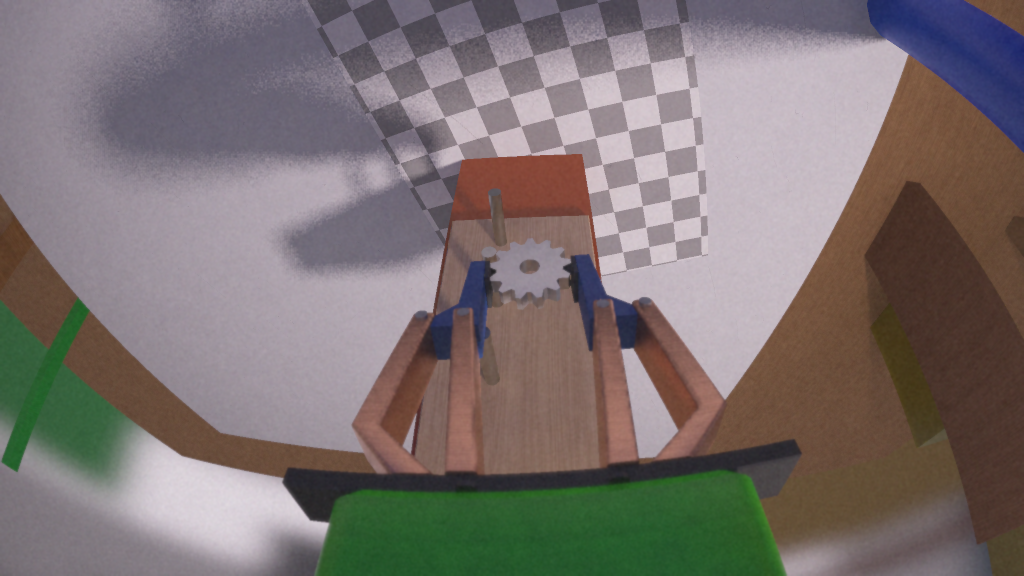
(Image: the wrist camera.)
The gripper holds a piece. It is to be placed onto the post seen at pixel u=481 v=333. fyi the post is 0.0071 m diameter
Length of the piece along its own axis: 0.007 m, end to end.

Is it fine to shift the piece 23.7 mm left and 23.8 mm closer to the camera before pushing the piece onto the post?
No. Swing the piece's back end 2° right, pivoting on its leading end. Then make that move, and slide it straight on.
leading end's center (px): (531,278)
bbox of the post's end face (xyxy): [472, 325, 490, 340]
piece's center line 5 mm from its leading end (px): (530,270)
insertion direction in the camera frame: [0.08, 0.65, 0.75]
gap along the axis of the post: 2.2 mm
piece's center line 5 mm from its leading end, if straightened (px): (530,270)
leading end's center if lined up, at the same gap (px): (480,329)
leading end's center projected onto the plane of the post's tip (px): (531,281)
